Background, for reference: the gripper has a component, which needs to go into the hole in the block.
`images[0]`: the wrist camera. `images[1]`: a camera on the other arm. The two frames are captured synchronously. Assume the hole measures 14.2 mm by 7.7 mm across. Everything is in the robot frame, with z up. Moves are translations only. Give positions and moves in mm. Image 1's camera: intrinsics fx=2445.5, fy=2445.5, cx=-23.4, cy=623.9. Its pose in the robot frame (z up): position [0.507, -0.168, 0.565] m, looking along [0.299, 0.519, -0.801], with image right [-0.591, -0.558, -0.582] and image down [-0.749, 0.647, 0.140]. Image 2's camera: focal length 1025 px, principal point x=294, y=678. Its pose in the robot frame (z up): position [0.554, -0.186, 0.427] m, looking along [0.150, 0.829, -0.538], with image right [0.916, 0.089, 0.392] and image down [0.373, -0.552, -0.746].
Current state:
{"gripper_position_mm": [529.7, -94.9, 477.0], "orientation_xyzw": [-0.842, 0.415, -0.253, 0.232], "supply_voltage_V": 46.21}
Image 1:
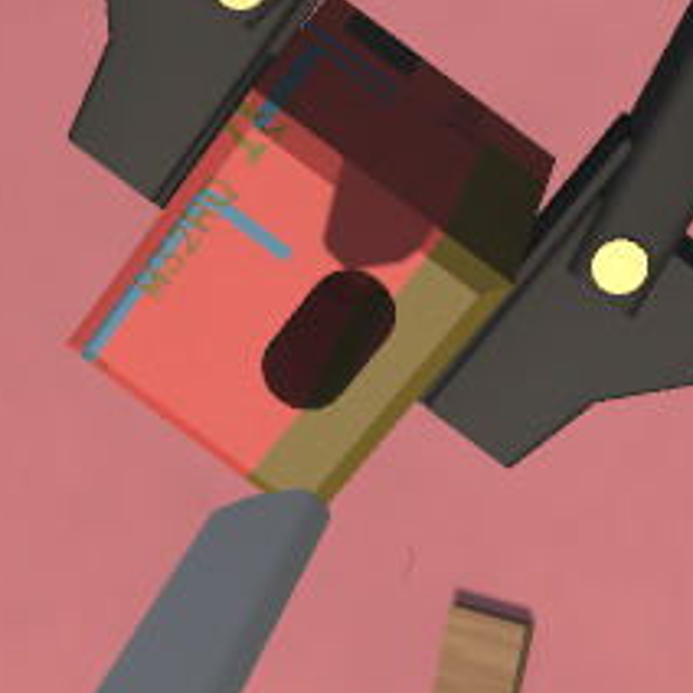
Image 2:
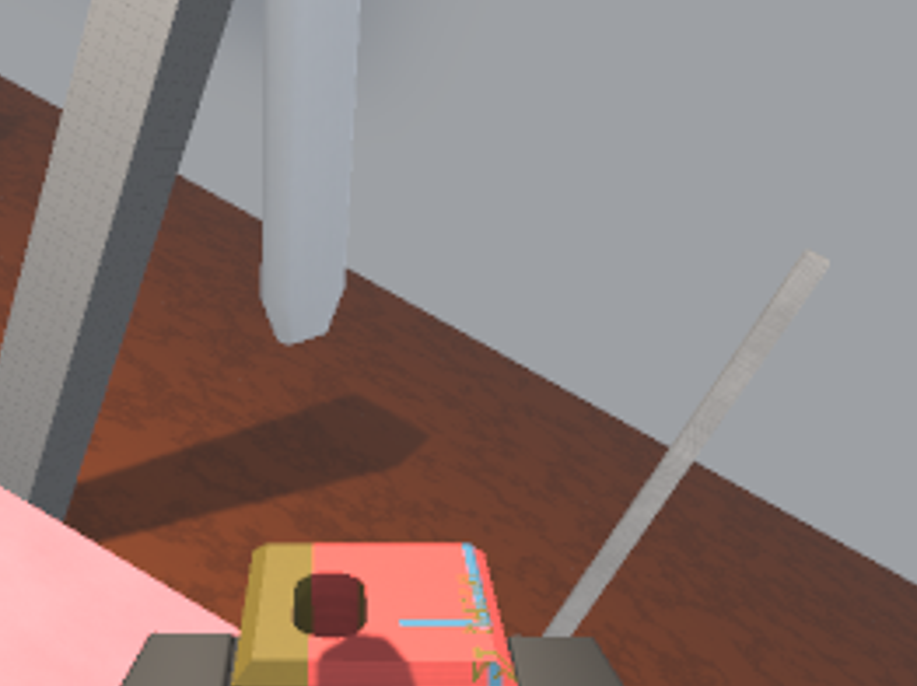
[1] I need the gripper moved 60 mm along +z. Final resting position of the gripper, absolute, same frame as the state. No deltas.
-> [529.7, -94.9, 537.0]
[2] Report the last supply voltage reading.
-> 46.21 V
